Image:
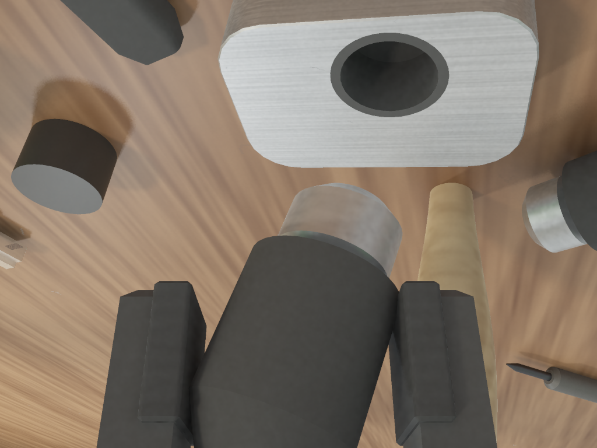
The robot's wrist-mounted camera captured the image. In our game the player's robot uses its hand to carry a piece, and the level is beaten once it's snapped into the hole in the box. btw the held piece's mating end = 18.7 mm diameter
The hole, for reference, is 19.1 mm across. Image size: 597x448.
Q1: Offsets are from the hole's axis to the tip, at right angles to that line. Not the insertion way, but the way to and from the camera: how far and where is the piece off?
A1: 3.8 mm too close to the camera
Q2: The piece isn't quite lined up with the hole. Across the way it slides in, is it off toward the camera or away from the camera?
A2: toward
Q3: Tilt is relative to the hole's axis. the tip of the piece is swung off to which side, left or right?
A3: right
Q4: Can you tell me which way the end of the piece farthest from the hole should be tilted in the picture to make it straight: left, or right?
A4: Right
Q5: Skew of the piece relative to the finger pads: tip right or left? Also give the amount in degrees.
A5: 20° right
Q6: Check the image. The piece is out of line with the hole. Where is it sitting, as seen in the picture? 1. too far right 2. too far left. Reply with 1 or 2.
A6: 2
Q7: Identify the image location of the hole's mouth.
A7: (388, 78)
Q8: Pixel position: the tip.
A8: (351, 207)
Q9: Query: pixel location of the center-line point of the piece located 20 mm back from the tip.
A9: (311, 314)
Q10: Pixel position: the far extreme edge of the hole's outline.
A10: (385, 110)
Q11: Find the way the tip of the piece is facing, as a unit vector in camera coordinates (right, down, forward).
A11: [0.35, -0.81, 0.47]
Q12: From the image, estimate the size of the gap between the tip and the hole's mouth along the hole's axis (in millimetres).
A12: 33.0
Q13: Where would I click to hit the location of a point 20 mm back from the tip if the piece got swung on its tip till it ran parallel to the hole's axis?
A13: (340, 321)
